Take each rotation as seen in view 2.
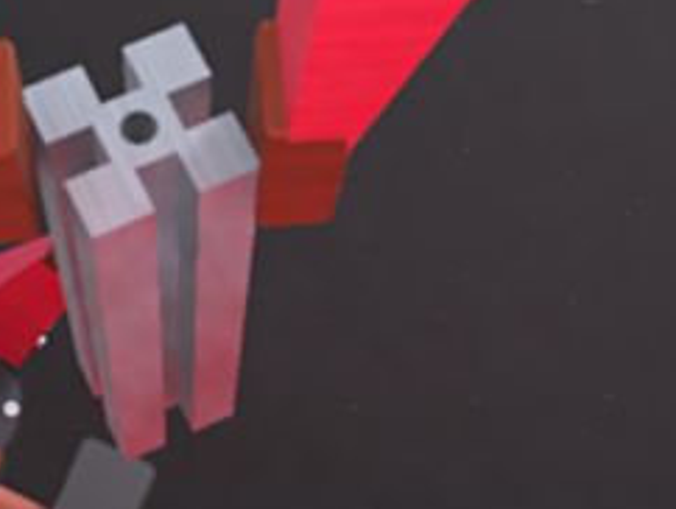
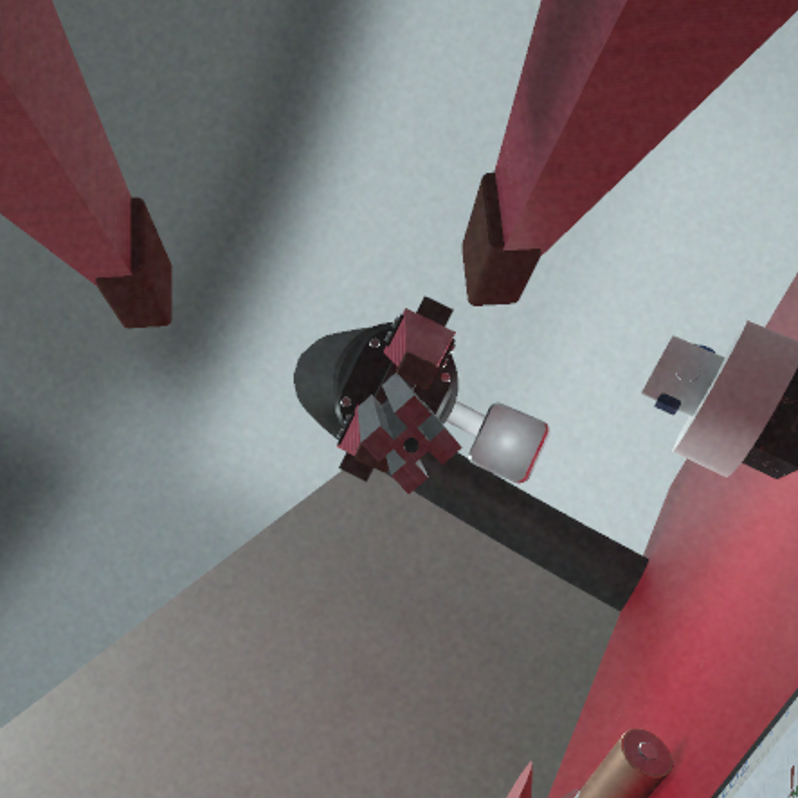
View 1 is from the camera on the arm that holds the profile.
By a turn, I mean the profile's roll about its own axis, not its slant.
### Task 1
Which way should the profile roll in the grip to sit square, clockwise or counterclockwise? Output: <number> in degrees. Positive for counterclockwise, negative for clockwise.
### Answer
+21
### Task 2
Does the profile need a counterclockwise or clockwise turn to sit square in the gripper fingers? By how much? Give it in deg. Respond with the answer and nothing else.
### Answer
Counterclockwise, 21°
